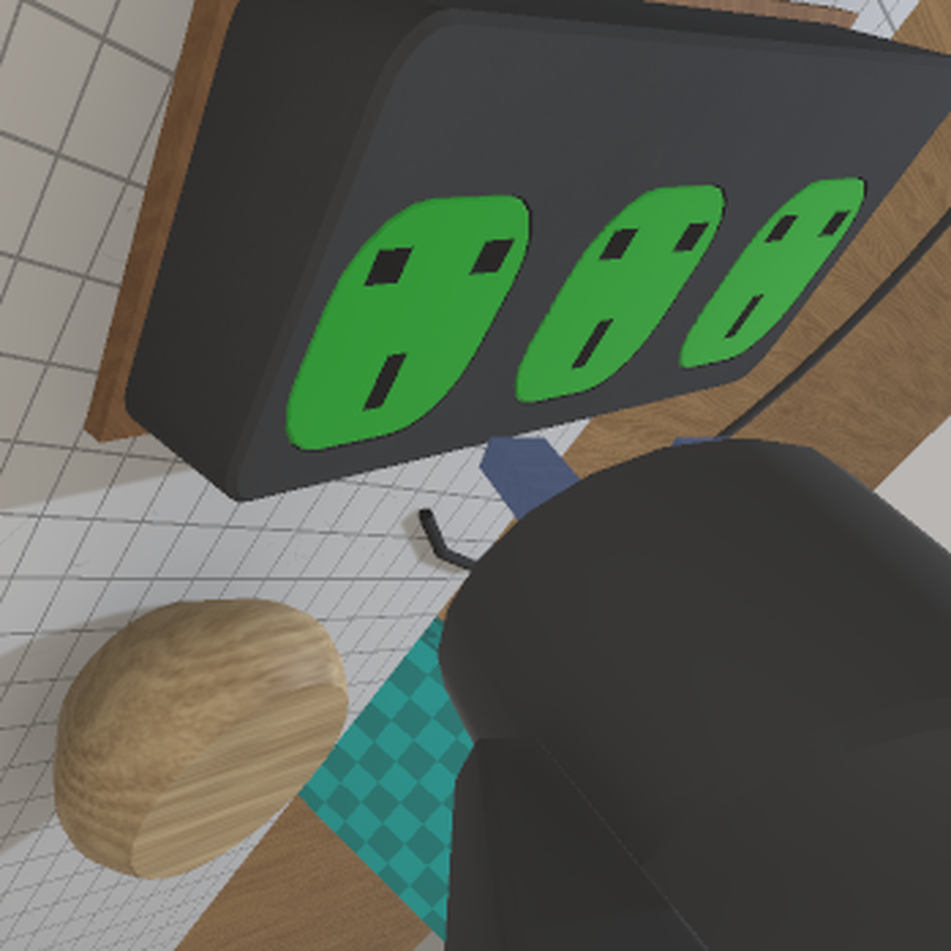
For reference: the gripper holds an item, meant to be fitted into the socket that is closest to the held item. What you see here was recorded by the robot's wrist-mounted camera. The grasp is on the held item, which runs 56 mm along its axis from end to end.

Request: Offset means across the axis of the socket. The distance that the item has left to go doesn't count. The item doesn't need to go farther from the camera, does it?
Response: No, it doesn't.
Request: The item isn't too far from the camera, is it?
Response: Yes, it is.
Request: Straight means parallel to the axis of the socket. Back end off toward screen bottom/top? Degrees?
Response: Toward screen bottom, 11°
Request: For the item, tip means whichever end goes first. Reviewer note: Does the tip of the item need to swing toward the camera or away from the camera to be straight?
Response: The tip needs to swing 30° toward the camera.
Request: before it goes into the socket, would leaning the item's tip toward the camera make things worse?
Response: no
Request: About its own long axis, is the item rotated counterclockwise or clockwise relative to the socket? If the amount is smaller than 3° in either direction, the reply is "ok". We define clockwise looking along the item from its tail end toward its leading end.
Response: Counterclockwise
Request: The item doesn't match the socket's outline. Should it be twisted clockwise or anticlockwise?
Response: clockwise
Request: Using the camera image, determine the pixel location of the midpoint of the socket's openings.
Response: (408, 331)
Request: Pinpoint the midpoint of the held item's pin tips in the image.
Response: (566, 516)
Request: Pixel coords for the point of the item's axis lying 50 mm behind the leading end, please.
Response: (813, 826)
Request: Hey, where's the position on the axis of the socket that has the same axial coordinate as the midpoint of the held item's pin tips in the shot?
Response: (612, 448)
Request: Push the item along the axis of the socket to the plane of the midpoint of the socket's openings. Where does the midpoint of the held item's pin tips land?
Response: (379, 397)
